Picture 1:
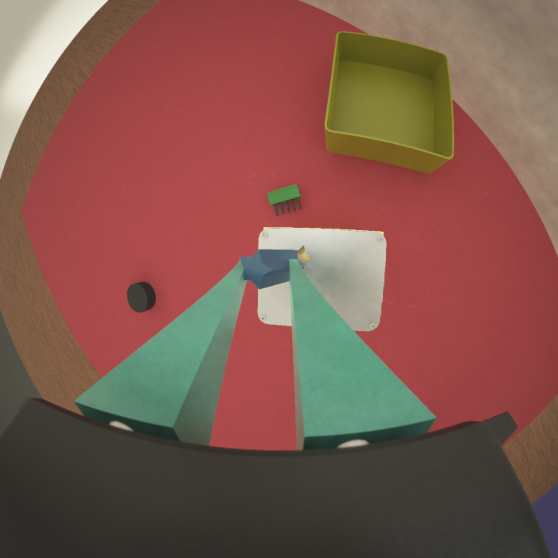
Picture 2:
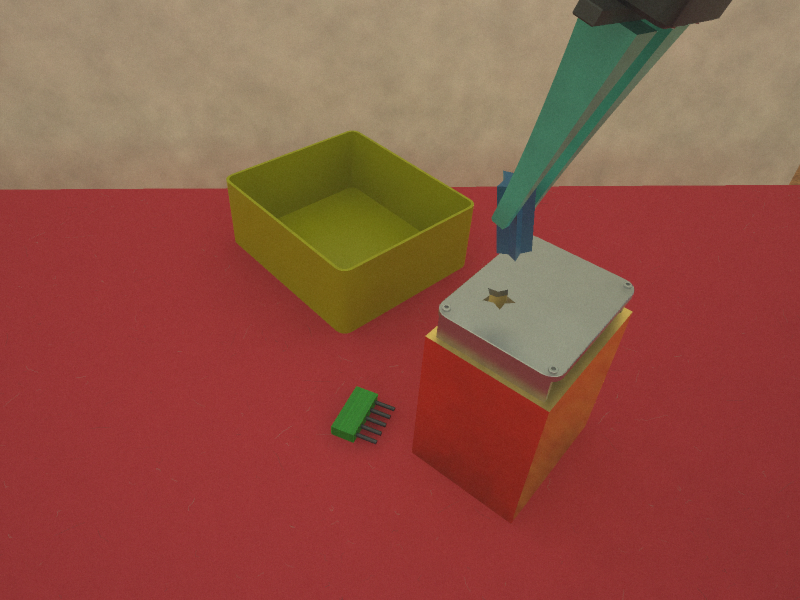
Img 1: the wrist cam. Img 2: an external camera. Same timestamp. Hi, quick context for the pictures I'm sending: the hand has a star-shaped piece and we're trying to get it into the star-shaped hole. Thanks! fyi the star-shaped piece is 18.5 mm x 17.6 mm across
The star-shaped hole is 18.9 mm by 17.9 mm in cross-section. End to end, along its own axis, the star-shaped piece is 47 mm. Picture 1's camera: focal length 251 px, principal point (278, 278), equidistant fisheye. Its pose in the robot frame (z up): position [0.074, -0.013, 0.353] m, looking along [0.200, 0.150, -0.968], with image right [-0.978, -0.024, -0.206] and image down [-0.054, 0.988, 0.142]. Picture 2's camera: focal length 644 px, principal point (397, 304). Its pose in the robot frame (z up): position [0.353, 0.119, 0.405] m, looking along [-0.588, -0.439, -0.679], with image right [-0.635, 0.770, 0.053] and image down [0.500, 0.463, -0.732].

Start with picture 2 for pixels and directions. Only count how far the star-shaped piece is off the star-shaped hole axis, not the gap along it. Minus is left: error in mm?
2.1 mm

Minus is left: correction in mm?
-2.1 mm

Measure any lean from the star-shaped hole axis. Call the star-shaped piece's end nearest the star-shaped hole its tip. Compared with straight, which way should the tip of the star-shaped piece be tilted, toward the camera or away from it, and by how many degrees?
Toward the camera, 11.3°

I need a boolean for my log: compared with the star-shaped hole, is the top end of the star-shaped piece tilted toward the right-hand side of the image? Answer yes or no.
no
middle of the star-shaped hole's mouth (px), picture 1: (299, 257)
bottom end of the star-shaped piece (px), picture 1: (291, 264)
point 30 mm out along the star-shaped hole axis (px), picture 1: (293, 259)
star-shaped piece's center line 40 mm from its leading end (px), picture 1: (260, 268)
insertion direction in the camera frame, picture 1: [0.21, -0.14, 0.97]
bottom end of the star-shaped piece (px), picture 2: (513, 248)
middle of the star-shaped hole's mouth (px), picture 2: (498, 297)
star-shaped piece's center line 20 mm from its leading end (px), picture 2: (514, 221)
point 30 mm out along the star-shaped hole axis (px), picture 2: (507, 256)
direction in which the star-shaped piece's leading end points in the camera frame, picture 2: [0.11, 0.61, 0.78]
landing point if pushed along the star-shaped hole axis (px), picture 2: (502, 300)
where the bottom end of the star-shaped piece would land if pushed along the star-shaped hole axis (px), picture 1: (299, 260)
